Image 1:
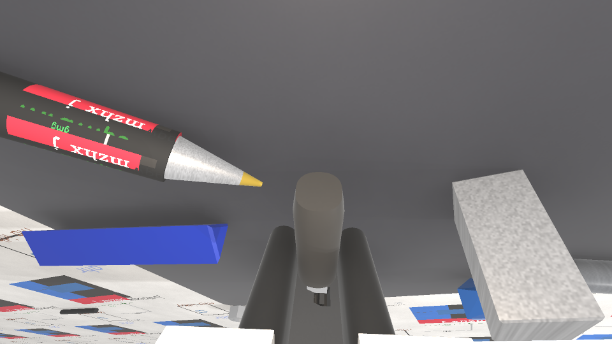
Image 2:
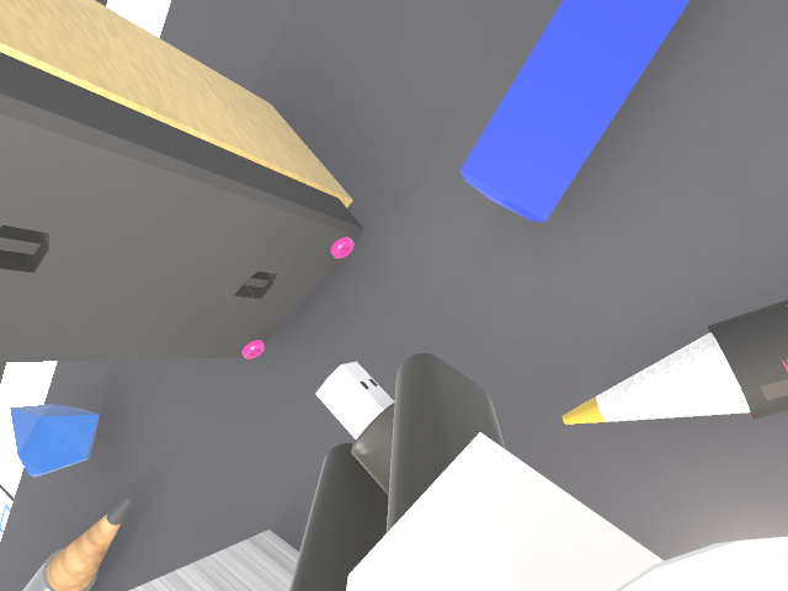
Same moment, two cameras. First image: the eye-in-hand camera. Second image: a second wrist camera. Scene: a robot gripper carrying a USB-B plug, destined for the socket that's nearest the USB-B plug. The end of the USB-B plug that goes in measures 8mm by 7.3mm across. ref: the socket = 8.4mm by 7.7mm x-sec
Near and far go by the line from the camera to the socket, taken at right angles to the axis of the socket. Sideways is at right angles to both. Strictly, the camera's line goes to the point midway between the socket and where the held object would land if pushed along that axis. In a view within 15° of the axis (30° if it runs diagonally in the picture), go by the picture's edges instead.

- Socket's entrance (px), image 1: (322, 296)
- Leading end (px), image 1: (317, 282)
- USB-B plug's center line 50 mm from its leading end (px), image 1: (318, 197)
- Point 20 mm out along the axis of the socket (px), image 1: (327, 282)
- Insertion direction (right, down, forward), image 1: [-0.08, 0.63, 0.78]
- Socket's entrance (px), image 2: (257, 285)
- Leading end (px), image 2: (337, 376)
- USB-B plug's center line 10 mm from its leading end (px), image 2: (373, 415)
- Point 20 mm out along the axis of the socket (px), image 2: (304, 354)
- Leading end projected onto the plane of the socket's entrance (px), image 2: (261, 266)
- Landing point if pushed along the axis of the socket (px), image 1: (310, 302)
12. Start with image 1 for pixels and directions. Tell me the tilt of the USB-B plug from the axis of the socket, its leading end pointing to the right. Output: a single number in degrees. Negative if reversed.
7
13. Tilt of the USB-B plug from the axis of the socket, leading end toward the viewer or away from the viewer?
Toward
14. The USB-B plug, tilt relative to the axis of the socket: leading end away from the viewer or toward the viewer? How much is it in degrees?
Toward, 4 degrees
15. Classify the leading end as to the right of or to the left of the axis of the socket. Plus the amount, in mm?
Left, 3.9 mm
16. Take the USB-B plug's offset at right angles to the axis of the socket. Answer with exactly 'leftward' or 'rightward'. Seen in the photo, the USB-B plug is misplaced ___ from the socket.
leftward
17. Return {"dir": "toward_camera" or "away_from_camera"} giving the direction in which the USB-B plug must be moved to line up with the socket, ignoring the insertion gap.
{"dir": "away_from_camera"}
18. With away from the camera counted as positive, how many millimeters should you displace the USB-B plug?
4.8 mm
